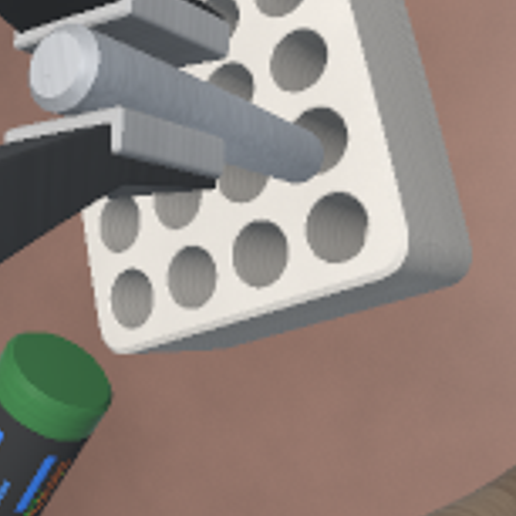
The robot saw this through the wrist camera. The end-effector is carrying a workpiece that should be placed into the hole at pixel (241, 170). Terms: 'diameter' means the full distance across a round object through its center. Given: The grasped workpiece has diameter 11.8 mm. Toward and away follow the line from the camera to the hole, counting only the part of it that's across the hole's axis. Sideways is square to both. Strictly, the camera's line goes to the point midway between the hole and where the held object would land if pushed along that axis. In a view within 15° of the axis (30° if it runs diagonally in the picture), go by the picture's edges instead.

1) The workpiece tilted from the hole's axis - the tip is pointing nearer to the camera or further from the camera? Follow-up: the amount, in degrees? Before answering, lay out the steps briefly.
If it were straight, the workpiece would be seen about 33° from end-on
It's seen about 25° from end-on
Its rear end leans 33 - 25 = 8° nearer to the camera, so its tip points further from the camera
Final answer: further, 8 deg

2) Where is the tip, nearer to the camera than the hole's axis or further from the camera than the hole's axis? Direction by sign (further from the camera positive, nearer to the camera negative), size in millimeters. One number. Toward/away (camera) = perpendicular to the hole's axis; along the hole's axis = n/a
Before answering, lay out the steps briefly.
Tip at [300, 157], hole at [241, 170]
Gap along the axis ≈ 2.0 mm
Pushed straight in, it lands at [305, 159]
Its miss has a component of 57.1 px nearer to the camera
Scale that way ≈ 3.74 px/mm
Offset = 57.1 / 3.74 = 15.3 mm
Final answer: -15.3

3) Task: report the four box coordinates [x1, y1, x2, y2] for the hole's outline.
[215, 138, 269, 202]

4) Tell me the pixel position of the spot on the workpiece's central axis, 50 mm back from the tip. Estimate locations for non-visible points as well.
[175, 108]

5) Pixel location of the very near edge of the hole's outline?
[267, 178]

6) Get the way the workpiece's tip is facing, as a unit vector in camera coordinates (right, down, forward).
[0.37, -0.02, 0.93]

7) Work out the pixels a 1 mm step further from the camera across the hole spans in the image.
3.5
